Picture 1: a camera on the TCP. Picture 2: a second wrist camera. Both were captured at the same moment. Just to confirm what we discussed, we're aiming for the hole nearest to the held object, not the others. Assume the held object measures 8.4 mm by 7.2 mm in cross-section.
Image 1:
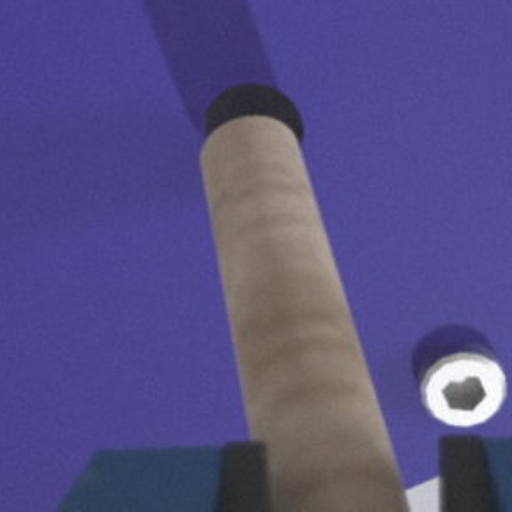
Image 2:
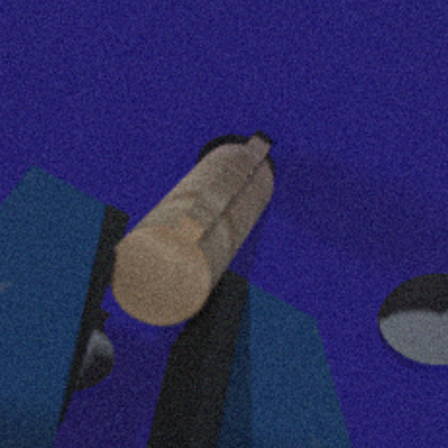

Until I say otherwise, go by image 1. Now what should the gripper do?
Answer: Tilt the held object's tail end 15° to the left and 14° nearer to the camera, pivoting on its tip. Roll it 9° clockwise, as seen from its tail end. Move the held object 1 mm nearer to the camera. Then slide it straight in.
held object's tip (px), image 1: (249, 154)
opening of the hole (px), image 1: (252, 131)
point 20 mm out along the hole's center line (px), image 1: (230, 252)
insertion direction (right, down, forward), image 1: [0.00, -0.31, 0.95]
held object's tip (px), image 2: (235, 181)
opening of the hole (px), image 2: (235, 169)
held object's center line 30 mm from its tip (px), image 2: (180, 250)
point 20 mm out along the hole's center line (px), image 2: (206, 286)
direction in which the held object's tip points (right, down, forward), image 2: [0.00, -0.26, 0.96]
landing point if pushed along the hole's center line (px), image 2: (239, 164)
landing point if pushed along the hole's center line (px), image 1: (252, 139)

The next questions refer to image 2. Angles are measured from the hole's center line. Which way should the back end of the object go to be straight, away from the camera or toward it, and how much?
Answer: Away from the camera, 20 degrees.

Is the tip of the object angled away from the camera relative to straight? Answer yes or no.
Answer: yes
